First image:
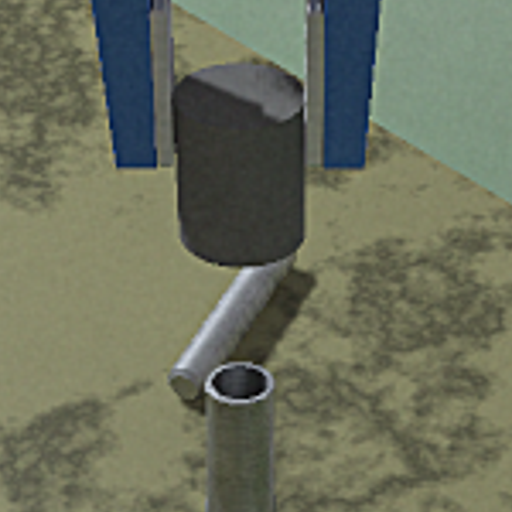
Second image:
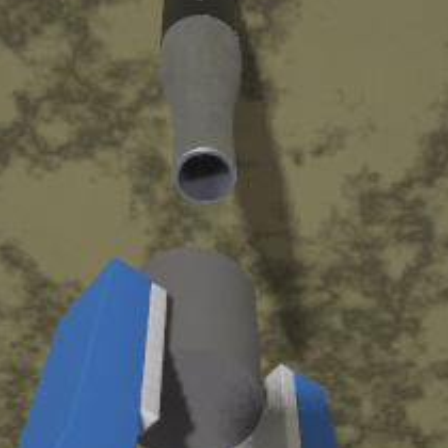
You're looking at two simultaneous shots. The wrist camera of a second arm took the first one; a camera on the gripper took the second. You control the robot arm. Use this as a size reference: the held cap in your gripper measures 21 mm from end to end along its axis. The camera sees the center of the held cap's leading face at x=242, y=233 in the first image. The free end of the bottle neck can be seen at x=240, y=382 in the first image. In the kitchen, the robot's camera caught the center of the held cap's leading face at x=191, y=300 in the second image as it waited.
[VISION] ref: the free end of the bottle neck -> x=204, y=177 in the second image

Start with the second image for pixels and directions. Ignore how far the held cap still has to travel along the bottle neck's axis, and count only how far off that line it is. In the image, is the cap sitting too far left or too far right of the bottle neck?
Left
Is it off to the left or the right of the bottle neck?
left
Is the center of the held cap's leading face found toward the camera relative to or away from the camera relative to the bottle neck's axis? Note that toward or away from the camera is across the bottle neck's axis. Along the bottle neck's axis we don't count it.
away
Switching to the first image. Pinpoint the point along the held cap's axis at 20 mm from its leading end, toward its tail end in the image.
x=239, y=101
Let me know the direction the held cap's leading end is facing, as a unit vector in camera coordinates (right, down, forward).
[-0.03, 0.76, 0.65]
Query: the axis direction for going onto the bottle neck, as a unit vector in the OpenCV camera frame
[-0.05, 0.76, 0.65]
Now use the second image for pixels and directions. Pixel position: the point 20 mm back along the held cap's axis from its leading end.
x=188, y=401
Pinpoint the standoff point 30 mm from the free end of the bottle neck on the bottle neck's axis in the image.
x=207, y=288
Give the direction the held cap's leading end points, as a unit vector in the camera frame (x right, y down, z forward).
[0.05, -0.59, 0.81]
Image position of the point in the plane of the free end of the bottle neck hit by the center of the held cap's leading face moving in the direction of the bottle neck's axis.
x=191, y=197
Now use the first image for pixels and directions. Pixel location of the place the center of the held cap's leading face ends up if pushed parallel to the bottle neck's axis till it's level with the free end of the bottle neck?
x=243, y=399
